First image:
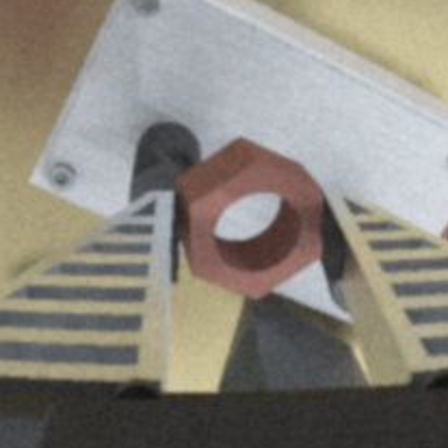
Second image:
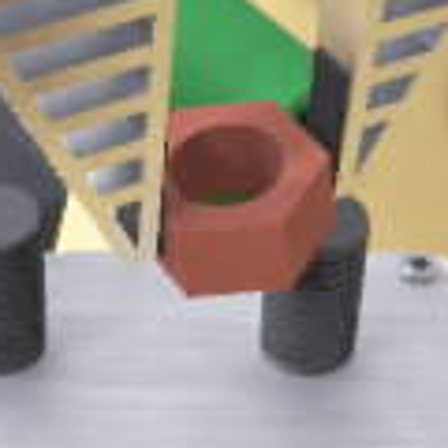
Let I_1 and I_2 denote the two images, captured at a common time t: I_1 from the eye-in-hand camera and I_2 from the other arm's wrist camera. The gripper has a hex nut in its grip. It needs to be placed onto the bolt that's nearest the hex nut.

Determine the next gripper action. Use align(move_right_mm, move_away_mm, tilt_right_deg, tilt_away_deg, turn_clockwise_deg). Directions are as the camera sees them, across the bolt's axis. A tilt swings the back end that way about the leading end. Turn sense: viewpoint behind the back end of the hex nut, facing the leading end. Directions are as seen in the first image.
align(-15.5, 0.6, -10, 0, 0)
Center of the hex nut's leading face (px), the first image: (240, 203)
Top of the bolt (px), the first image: (165, 200)
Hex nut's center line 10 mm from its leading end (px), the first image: (253, 225)
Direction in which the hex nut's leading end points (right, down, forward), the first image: [-0.18, -0.29, 0.94]
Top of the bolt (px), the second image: (319, 214)
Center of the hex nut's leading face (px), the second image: (236, 230)
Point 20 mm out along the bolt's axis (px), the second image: (329, 109)
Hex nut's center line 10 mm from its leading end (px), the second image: (228, 182)
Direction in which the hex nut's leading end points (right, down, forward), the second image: [0.19, 0.62, 0.76]
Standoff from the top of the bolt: 3.7 mm
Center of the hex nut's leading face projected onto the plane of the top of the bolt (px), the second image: (235, 249)
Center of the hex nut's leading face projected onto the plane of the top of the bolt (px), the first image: (239, 195)
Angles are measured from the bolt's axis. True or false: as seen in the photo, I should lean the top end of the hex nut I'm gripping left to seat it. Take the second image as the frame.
False
